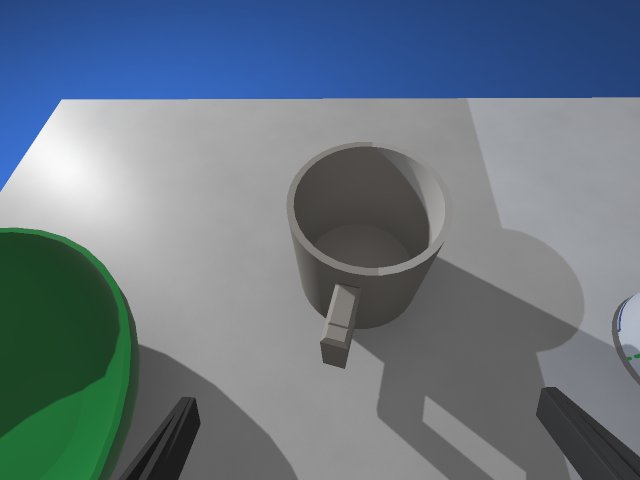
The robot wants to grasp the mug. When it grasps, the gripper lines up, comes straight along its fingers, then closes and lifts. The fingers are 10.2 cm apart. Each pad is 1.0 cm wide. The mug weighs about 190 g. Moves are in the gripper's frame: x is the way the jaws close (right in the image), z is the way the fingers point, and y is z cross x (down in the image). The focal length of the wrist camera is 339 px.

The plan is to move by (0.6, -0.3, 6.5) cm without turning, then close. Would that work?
Yes.
